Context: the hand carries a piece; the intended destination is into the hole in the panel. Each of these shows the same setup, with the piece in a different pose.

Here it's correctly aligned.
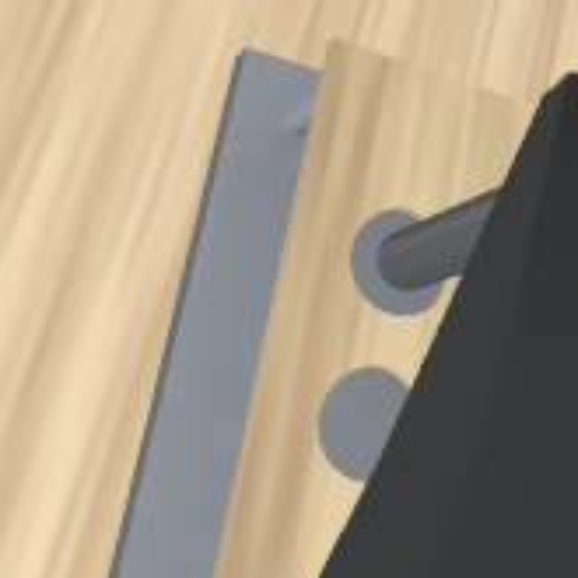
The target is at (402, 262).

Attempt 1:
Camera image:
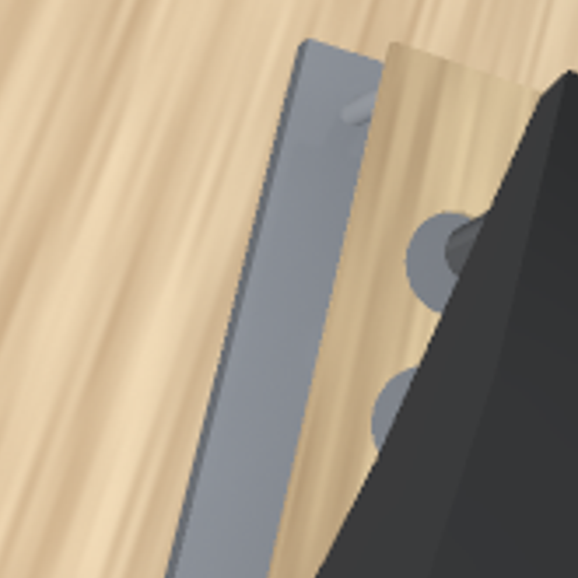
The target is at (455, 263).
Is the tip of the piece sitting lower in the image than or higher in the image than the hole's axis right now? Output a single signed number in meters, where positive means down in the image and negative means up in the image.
-0.0011

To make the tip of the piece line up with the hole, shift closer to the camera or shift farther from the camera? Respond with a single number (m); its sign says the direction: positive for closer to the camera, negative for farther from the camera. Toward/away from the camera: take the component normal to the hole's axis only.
0.0028

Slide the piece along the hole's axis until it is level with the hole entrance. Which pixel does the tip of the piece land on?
(469, 253)

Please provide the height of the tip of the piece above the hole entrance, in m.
0.0018 m

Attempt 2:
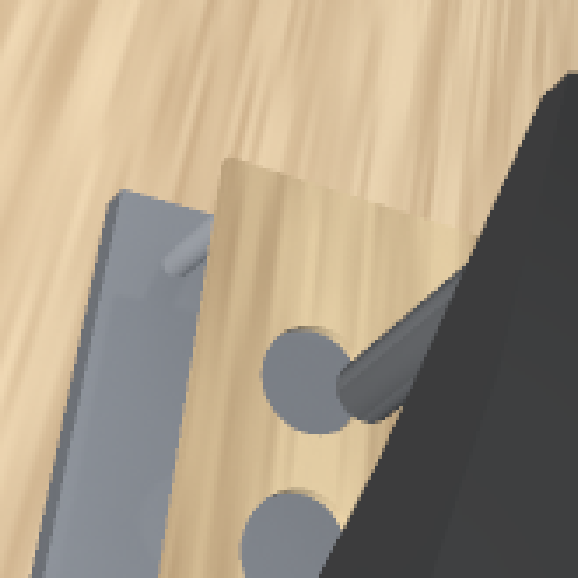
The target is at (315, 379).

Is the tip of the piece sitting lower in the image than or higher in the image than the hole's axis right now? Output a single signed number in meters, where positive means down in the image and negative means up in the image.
0.0057

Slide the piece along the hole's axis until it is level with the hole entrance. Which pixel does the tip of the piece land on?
(327, 415)

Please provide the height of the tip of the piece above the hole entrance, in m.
0.0117 m

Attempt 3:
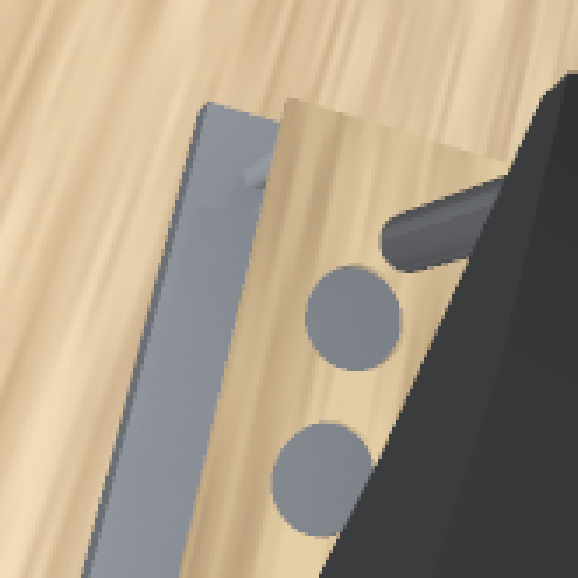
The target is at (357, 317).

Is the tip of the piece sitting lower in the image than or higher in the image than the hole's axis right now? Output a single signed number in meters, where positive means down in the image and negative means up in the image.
-0.0085

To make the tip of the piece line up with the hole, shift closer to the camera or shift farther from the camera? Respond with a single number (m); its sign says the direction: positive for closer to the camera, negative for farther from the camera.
0.0075

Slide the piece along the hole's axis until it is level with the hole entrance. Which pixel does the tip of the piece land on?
(379, 254)

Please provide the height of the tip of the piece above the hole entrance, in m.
0.0117 m
